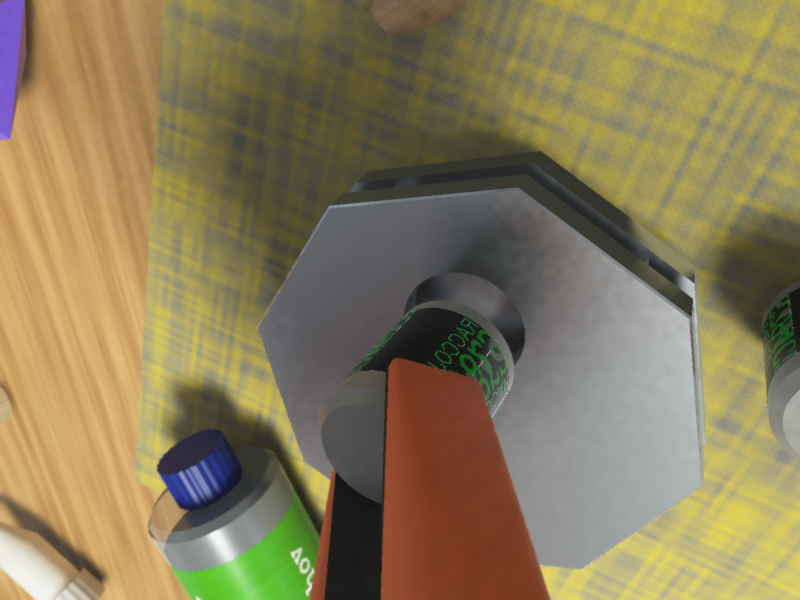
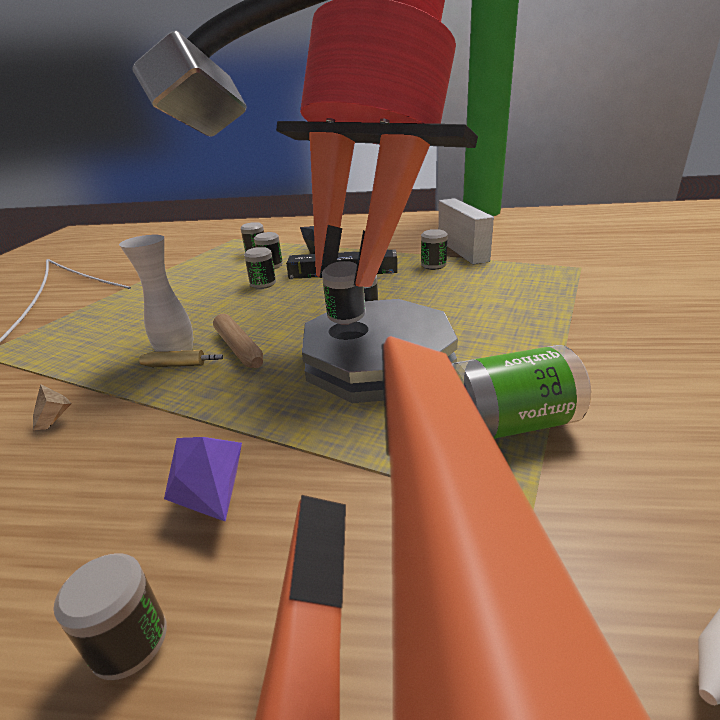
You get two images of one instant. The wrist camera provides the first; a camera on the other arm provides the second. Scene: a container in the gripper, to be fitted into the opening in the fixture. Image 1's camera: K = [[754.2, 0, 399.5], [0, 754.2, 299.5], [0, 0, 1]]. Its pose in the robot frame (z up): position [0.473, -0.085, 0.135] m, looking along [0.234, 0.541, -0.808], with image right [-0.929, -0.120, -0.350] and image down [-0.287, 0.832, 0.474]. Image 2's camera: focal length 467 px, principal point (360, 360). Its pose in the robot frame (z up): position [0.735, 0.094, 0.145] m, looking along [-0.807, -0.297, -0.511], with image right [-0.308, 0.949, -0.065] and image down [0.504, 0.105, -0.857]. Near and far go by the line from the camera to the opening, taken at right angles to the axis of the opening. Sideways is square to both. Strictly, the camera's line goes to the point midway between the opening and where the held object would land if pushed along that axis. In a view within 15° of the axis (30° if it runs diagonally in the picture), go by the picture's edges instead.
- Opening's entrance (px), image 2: (348, 330)
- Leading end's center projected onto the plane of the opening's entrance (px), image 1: (471, 326)
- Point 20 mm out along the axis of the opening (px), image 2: (345, 300)

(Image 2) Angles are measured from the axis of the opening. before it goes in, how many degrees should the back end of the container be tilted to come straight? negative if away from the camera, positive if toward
-7.3°

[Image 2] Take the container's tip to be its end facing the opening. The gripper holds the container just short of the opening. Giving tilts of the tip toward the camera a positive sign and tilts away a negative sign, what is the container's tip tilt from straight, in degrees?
-7.3°
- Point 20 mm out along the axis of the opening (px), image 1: (430, 386)
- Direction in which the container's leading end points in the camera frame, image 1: [0.47, -0.47, 0.75]
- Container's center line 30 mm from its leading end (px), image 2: (342, 271)
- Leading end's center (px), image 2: (346, 315)
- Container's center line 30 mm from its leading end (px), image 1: (379, 450)
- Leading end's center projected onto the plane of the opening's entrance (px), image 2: (347, 328)

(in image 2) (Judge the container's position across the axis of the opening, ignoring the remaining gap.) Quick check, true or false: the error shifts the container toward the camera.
False

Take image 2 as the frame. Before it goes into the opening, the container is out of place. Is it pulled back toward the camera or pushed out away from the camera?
Pushed out
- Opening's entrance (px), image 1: (462, 329)
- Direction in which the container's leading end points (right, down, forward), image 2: [0.07, 0.78, 0.62]
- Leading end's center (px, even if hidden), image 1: (458, 351)

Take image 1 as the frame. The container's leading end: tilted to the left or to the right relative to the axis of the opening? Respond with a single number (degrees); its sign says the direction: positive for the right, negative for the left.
+6.3

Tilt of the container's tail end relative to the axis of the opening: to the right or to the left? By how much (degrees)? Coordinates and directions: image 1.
Left, 6.3°
